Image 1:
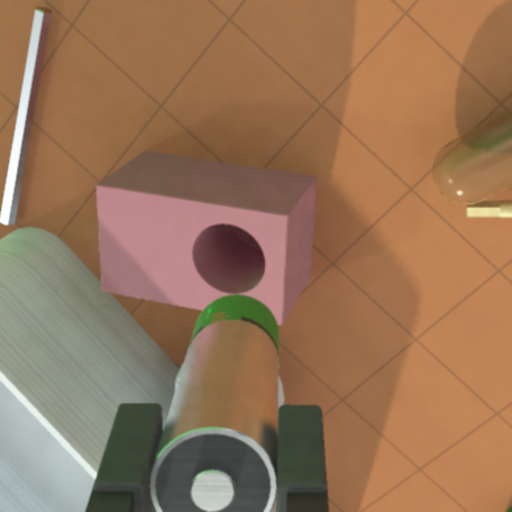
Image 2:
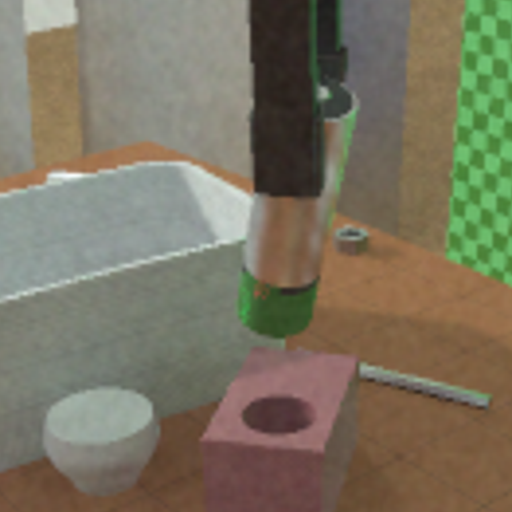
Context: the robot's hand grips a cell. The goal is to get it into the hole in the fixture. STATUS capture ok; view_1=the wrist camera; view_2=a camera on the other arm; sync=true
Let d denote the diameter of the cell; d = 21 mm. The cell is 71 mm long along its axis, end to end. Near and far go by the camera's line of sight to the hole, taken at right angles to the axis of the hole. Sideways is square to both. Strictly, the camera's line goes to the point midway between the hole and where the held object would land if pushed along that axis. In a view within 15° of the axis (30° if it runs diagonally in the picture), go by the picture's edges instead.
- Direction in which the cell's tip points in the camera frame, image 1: [-0.04, -0.21, 0.98]

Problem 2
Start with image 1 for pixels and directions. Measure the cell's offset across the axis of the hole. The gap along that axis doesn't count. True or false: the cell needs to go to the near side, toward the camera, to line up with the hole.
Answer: False

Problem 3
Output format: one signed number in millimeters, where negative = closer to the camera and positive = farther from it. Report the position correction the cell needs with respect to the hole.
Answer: 12.0

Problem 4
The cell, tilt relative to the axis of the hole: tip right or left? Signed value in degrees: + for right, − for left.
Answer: -8

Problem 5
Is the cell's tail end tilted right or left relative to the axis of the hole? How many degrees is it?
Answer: Right, 8°
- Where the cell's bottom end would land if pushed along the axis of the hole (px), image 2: [276, 446]
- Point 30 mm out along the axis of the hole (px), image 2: [278, 326]
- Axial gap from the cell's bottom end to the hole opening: 43.5 mm
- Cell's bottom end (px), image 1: [236, 334]
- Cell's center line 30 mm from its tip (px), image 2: [289, 227]
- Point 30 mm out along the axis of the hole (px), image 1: [190, 306]
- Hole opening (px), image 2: [279, 414]
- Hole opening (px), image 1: [228, 259]
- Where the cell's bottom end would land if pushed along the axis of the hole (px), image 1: [286, 259]
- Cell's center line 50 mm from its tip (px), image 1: [222, 429]

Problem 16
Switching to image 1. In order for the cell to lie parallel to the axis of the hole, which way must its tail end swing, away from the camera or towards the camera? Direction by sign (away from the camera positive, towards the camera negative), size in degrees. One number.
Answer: 18

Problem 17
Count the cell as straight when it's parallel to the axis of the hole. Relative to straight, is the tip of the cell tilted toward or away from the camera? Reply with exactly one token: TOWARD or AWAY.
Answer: AWAY
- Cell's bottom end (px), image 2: [274, 311]

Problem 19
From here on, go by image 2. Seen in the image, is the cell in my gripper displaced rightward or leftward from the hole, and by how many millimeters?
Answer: Leftward, 1.1 mm

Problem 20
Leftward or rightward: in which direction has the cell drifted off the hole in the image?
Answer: Leftward

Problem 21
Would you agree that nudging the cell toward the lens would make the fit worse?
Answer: Yes

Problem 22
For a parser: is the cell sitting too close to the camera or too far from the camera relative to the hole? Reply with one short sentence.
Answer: It is too close to the camera.
